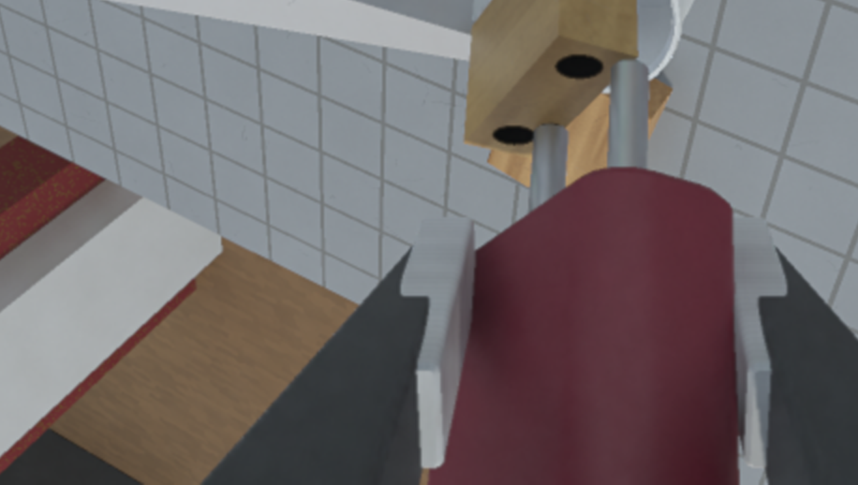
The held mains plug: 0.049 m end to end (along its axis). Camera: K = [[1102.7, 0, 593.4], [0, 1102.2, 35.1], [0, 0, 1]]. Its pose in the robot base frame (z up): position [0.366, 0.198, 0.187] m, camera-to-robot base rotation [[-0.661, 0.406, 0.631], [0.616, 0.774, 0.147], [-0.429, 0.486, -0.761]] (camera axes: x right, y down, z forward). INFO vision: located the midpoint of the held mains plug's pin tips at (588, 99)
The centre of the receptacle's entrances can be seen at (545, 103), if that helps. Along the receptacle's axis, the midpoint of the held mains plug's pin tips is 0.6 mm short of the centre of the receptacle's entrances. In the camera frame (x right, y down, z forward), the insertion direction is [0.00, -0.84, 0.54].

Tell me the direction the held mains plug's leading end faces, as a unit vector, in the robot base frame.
[-0.04, -0.56, -0.83]
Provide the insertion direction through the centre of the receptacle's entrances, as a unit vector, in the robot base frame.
[0.00, -0.57, -0.82]
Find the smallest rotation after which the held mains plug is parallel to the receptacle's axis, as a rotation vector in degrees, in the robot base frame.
[-1, -2, 1]
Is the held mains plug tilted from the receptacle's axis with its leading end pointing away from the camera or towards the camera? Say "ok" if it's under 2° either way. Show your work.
Leading end at (588, 99)
30 mm back along its center line: (576, 349)
If it were straight, that would be at (588, 348)
The difference has a component of 1.8 px away from the camera
At about 2.87 px/mm, that's 1.8 / 2.87 = 0.6 mm
Its rear end leans asin(0.6 / 30) = 1° that way, so its leading end points towards the camera
So: ok
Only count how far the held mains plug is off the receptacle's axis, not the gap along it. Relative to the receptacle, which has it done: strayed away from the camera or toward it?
toward
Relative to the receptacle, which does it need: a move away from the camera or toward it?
away
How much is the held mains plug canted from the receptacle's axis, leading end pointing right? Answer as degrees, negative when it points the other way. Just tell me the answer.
+2
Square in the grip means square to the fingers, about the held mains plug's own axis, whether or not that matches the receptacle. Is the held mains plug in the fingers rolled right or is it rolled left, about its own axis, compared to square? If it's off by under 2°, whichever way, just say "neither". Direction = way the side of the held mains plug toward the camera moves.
right
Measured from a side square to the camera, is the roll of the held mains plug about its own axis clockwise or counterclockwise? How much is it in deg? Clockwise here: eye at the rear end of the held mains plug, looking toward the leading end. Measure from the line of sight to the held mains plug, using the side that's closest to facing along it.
28° clockwise
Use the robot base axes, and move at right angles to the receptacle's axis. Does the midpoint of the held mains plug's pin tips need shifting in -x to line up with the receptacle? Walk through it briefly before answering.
Move right ≈ -5.3 mm, along [-0.64, 0.63, -0.44]
Move away from the camera ≈ 2.1 mm, along [0.77, 0.52, -0.37]
x: -5.3 × -0.64 + 2.1 × 0.77 = 5.0 mm
So: no
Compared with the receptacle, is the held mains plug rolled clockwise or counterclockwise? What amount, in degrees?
3° clockwise
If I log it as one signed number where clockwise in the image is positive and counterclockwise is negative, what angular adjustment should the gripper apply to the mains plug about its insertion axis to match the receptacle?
-3°
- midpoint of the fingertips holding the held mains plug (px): (593, 258)
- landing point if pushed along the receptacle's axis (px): (588, 95)
